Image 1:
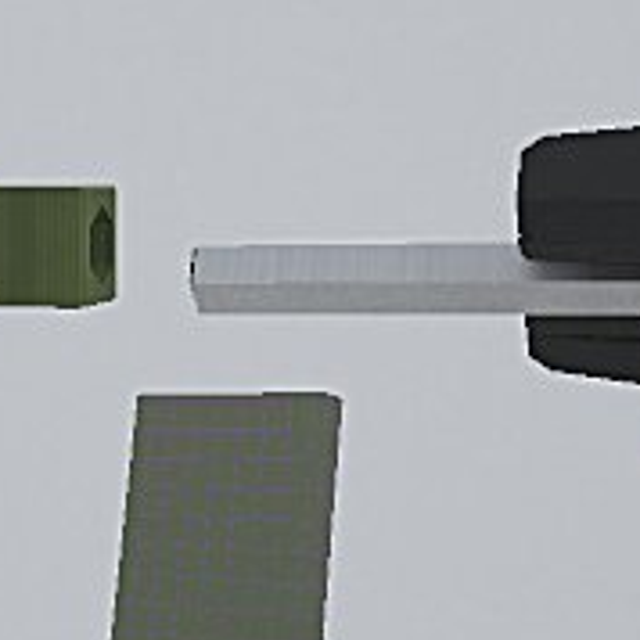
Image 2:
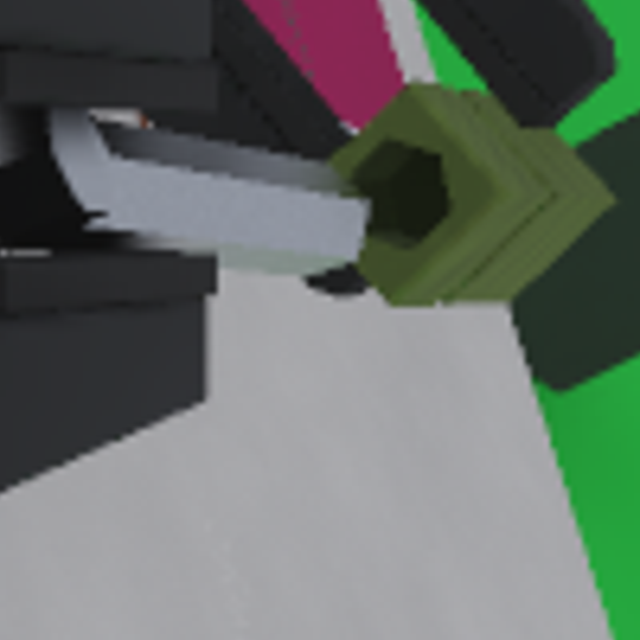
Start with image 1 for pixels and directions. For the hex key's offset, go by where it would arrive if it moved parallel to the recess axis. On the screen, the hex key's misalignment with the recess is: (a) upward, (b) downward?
(b) downward
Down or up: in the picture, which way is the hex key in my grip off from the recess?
down
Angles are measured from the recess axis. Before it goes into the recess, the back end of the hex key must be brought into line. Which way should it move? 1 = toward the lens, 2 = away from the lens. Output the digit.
2
